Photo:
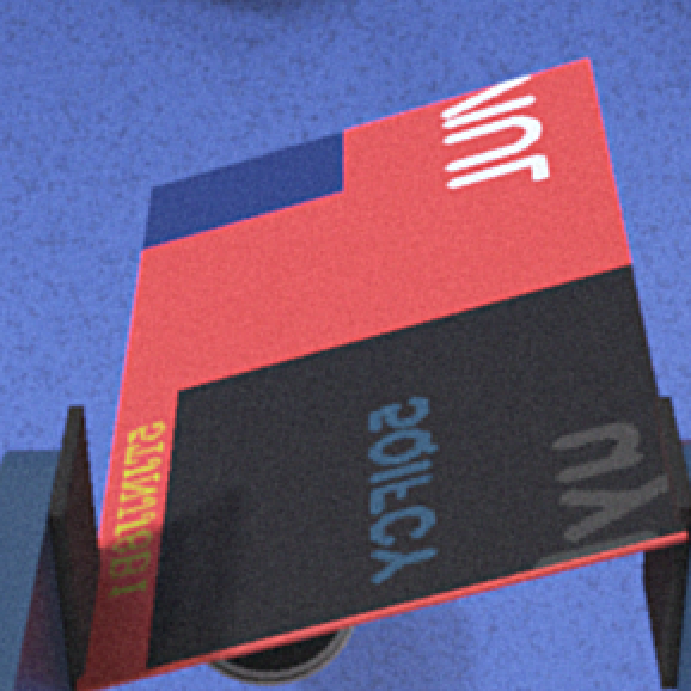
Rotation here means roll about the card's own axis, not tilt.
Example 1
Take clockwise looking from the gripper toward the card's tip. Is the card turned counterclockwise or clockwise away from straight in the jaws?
Counterclockwise

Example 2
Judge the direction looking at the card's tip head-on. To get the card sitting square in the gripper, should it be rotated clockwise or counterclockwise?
Counterclockwise

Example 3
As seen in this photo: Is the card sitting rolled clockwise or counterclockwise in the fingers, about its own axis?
Counterclockwise

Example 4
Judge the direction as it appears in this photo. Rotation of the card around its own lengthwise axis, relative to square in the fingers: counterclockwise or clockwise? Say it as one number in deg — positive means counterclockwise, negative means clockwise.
18
